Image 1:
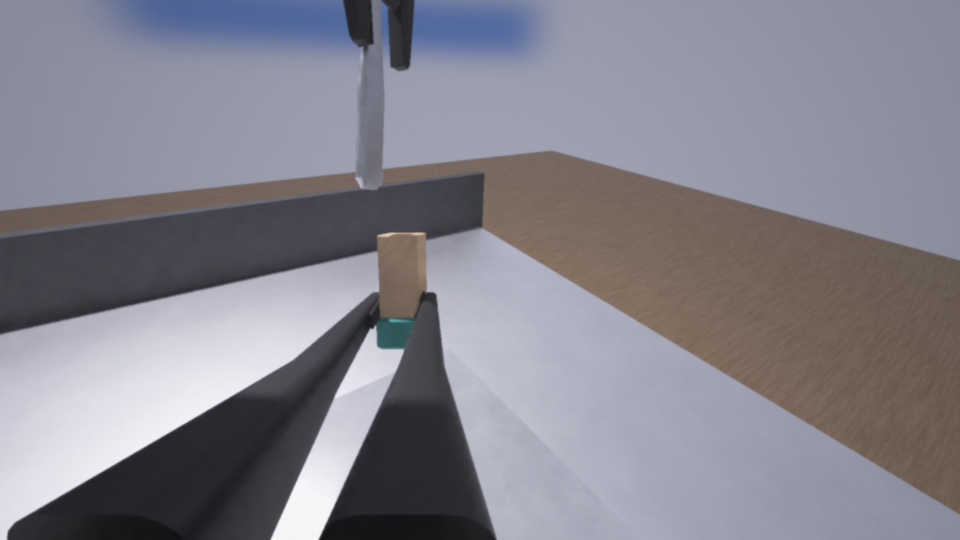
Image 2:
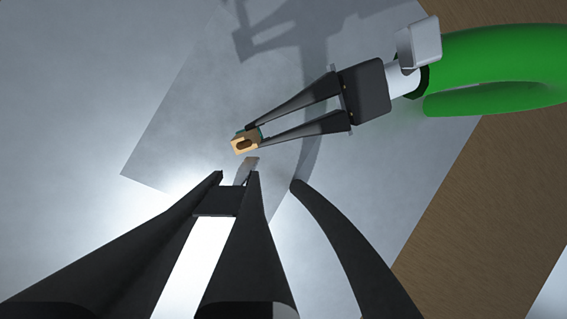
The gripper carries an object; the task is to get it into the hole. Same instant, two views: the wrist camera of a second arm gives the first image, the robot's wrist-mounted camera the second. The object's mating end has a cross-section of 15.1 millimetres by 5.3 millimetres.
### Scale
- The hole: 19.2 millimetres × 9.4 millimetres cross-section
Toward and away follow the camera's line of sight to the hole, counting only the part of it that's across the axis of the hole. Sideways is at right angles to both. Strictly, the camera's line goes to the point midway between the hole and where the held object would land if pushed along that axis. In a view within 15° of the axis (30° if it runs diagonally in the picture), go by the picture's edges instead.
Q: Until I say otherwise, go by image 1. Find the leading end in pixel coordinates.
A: (368, 188)
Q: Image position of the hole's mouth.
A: (403, 234)
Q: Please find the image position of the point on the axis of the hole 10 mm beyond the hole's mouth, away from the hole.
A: (402, 212)
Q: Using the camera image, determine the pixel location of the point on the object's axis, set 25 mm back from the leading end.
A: (370, 128)
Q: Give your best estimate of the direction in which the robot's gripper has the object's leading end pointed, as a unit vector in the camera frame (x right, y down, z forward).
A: [-0.07, 0.99, 0.14]
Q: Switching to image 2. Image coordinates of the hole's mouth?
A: (244, 144)
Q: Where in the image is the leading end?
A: (253, 157)
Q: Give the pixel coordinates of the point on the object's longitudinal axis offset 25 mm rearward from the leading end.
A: (249, 164)
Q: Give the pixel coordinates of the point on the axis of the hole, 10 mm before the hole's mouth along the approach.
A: (242, 146)
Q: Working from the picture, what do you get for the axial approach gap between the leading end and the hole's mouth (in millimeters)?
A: 20
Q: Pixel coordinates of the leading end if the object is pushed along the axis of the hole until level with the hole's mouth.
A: (255, 152)
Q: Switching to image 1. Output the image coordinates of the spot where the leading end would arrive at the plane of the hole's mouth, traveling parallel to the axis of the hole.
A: (370, 234)
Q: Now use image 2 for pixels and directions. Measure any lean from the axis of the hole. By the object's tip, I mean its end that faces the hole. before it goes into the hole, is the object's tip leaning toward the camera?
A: no
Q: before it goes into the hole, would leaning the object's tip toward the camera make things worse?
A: no
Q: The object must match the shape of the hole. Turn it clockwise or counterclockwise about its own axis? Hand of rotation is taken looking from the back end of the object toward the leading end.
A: counterclockwise
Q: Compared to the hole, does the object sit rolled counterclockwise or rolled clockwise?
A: clockwise
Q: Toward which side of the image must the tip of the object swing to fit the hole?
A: Left
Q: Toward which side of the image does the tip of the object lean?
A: Right
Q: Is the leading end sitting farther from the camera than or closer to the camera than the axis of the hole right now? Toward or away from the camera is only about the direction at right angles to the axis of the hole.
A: farther
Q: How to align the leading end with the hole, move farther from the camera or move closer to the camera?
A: closer
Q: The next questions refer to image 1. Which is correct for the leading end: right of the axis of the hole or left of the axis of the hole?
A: left
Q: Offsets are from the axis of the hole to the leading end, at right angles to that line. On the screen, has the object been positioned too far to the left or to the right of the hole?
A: It has been positioned too far to the left.
